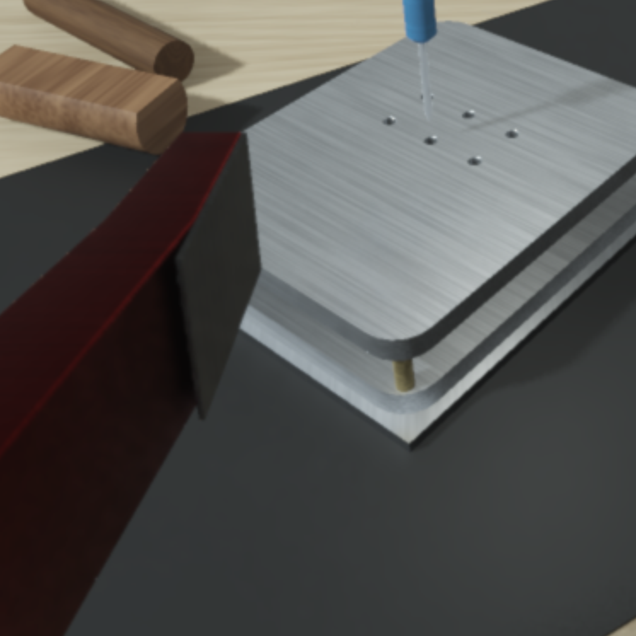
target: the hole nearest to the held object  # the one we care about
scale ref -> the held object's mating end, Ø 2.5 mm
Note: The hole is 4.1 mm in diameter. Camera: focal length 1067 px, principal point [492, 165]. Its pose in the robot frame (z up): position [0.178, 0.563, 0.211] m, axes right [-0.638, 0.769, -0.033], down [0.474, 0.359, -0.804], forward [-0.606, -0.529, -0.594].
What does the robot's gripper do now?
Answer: It's lined up and straight, so slide it straight in.

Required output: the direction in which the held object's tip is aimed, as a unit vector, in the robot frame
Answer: [0.00, 0.01, -1.00]

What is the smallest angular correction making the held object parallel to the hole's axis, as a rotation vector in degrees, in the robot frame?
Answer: [0, 0, 0]

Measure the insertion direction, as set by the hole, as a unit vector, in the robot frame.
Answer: [0.00, 0.00, -1.00]
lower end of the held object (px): [429, 120]
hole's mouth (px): [430, 140]
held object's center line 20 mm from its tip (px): [423, 61]
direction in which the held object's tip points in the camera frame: [0.04, 0.81, 0.59]
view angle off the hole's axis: 55 degrees
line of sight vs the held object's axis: 56 degrees
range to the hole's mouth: 31.7 cm
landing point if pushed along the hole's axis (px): [430, 140]
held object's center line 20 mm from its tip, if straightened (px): [424, 61]
